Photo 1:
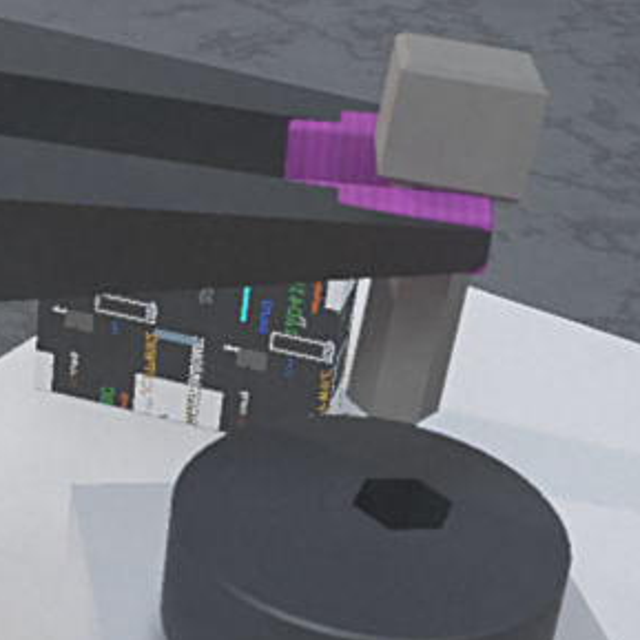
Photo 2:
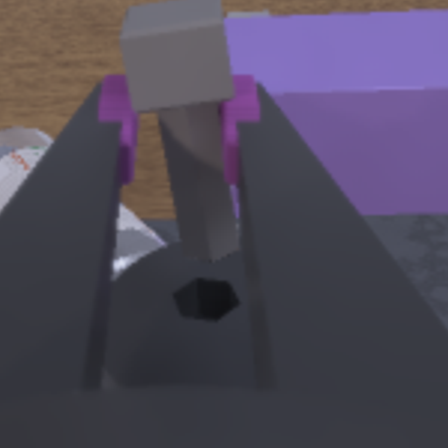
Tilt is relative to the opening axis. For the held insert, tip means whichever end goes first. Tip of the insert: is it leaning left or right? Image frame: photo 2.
Right.
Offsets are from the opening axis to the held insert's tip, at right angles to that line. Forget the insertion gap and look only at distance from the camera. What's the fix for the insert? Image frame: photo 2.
Move it away from the camera.
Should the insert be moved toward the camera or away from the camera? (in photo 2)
away from the camera
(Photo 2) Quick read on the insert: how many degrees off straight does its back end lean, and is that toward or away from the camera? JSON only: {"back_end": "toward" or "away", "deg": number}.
{"back_end": "away", "deg": 3}
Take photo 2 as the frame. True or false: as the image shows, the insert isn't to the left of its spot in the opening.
True
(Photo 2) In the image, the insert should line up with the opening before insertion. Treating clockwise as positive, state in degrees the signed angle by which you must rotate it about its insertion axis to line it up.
-14°
